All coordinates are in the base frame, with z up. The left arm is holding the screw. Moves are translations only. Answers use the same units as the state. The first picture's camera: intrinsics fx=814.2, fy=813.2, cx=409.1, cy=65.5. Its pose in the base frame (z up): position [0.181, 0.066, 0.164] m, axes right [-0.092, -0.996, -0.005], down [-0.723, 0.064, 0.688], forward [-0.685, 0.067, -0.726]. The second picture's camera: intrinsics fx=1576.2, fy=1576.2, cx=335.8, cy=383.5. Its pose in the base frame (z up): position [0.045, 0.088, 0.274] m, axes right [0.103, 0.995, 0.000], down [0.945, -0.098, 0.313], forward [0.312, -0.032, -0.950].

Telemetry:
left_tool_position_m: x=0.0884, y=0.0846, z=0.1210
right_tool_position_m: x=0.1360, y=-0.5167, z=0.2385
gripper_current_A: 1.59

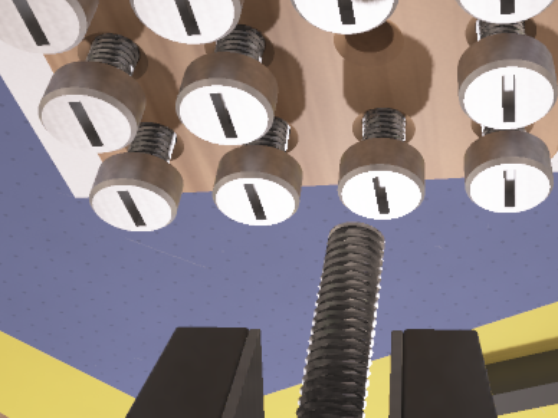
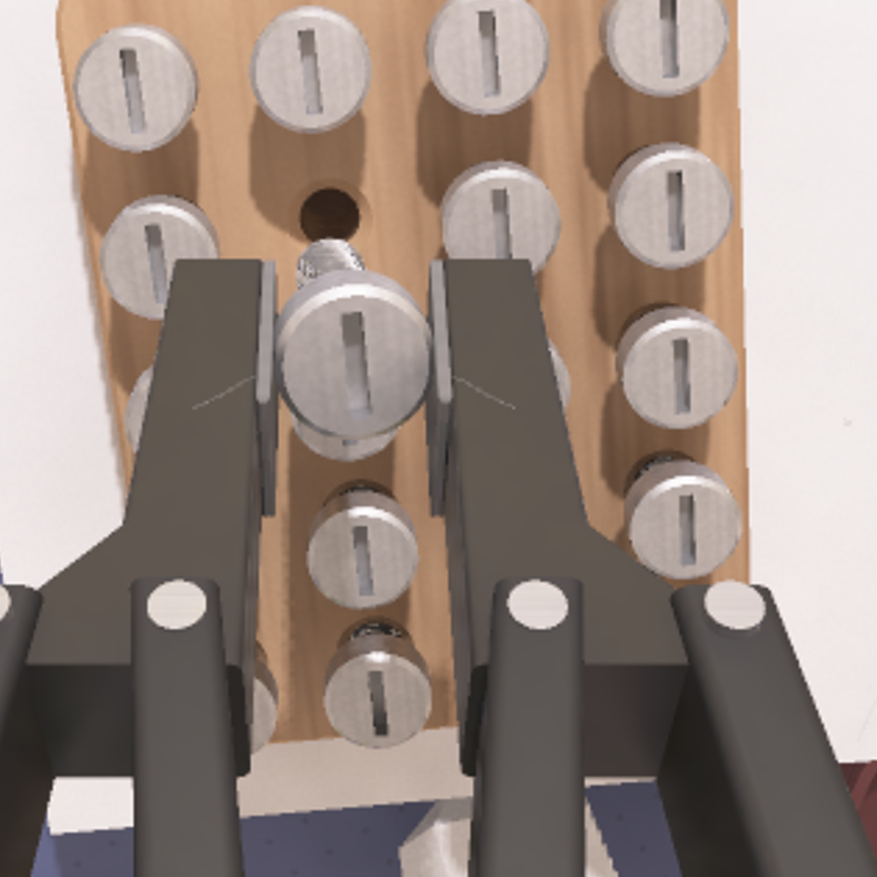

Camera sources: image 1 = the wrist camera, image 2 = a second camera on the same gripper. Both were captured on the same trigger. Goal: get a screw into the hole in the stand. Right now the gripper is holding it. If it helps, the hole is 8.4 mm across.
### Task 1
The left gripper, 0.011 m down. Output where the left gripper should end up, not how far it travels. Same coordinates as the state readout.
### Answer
x=0.0884, y=0.0846, z=0.1100
